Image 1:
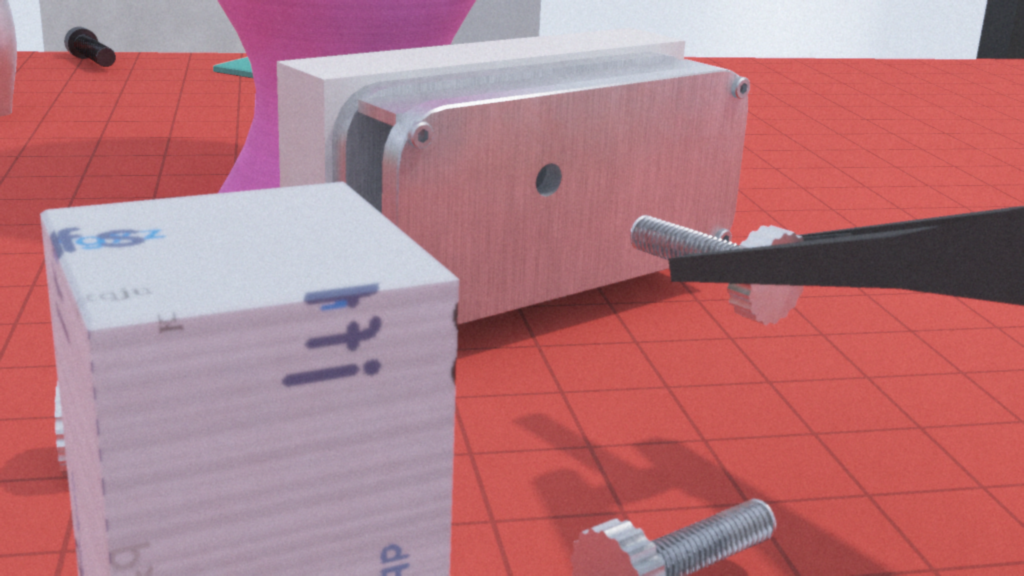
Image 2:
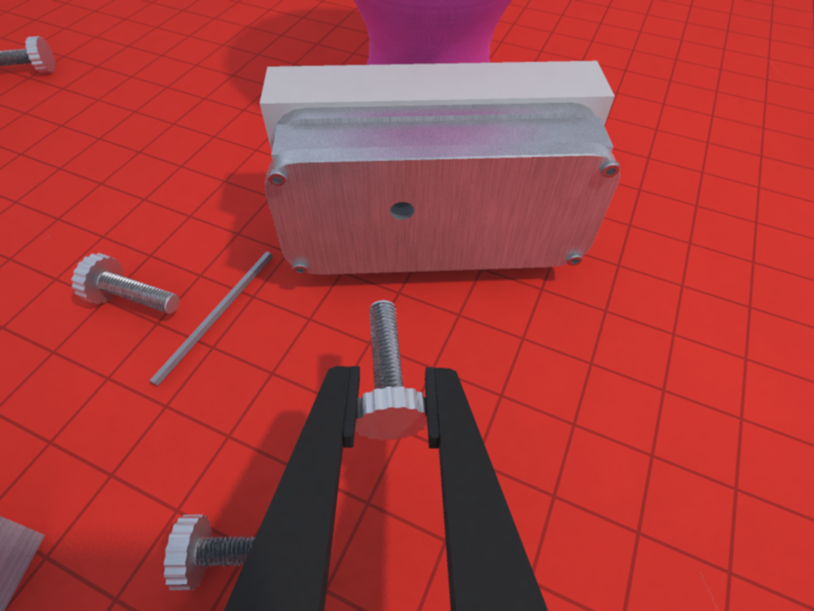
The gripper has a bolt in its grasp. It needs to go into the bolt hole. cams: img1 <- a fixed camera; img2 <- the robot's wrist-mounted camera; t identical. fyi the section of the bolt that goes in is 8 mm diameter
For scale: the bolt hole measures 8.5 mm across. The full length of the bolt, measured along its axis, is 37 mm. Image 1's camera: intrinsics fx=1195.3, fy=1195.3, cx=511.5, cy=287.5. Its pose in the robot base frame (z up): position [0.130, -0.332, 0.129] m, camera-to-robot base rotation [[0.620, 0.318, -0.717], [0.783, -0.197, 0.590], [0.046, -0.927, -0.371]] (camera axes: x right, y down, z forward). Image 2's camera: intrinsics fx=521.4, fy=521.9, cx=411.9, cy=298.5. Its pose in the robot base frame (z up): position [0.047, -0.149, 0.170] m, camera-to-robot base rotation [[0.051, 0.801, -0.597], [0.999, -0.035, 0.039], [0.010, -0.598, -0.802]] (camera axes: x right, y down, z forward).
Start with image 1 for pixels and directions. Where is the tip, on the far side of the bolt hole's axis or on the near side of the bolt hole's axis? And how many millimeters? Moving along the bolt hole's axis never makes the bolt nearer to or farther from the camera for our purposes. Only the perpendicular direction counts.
near side, 6.8 mm

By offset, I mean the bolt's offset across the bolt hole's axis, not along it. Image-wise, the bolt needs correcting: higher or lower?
Higher

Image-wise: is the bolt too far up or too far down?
Too far down

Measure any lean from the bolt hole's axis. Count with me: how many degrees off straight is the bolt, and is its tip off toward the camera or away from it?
2 degrees, toward the camera.

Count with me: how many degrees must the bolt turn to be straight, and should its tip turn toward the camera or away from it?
2 degrees, away from the camera.

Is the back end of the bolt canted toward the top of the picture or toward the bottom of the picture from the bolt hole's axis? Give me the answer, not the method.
up

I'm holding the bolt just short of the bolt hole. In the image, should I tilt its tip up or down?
Up
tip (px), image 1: [641, 232]
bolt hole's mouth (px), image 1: [548, 179]
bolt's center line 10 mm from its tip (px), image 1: [675, 243]
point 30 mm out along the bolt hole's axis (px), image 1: [632, 212]
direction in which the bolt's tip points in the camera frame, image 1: [-0.66, -0.28, 0.70]
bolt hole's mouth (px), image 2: [402, 211]
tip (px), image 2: [382, 307]
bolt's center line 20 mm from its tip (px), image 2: [387, 365]
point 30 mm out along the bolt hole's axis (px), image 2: [406, 278]
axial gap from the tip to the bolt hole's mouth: 40.6 mm
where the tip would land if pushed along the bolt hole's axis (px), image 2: [380, 211]
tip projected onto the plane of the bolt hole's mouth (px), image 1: [525, 184]

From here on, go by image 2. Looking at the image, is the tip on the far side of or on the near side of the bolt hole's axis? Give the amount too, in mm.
far side, 0.1 mm
